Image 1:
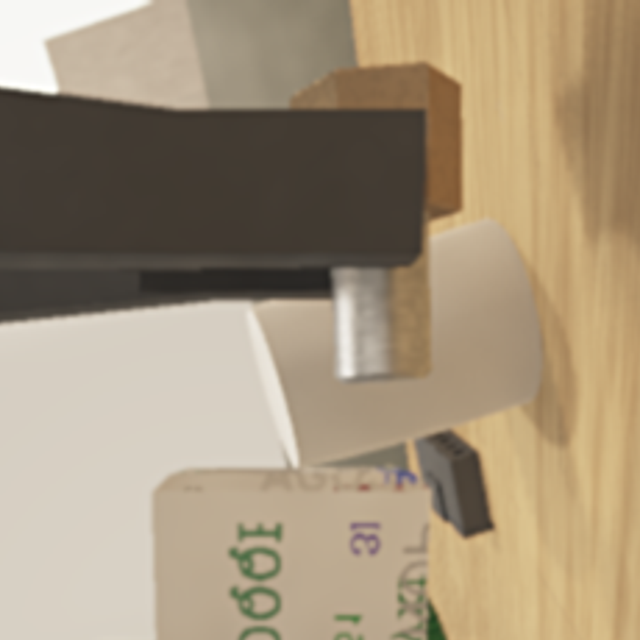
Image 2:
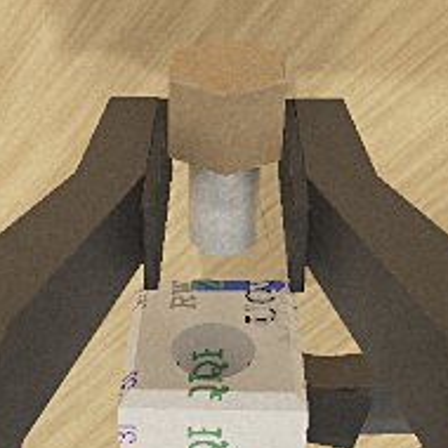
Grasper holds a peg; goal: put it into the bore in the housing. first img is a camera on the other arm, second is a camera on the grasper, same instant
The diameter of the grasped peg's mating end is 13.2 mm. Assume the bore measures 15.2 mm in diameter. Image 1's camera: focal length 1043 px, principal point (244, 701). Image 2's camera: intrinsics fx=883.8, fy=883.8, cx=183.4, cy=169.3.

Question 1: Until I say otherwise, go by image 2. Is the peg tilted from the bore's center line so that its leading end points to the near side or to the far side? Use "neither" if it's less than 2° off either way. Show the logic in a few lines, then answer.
If it were straight, the peg would be seen about 57° from end-on
It's seen about 53° from end-on
Its tail end leans 57 - 53 = 4° to the near side, so its leading end points to the far side
Answer: Far side

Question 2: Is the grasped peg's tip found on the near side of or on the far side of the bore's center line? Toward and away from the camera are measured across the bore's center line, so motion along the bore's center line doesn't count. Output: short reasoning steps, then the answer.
Image 2: leading end at (222, 237), bore at (213, 349)
Image 1: leading end at (383, 381), bore at (254, 470)
Let g be the gap along the axis, d the offset away from image 2's camera, and s the offset to the right in image 2
s ≈ 1.5 mm
In image 2 it looks 20.9 mm out along the axis: 0.76 g + 0.65 d = 20.9
In image 1 it looks 18.1 mm across the axis (right is positive): 1.0 d - 0.03 s = 18.1
Solving: g = 12.0 mm, d = 18.1 mm
Answer: Far side
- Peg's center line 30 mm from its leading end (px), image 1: (376, 142)
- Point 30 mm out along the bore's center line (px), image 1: (253, 245)
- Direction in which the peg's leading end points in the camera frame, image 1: [0.07, 0.96, 0.26]
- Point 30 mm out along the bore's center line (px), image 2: (213, 206)
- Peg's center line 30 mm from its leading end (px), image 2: (226, 98)
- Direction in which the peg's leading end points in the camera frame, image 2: [0.00, 0.85, 0.53]
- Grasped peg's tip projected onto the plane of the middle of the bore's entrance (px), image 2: (221, 289)
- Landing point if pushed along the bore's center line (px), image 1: (381, 469)

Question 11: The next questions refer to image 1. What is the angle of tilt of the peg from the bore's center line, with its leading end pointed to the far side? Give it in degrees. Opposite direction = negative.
+1
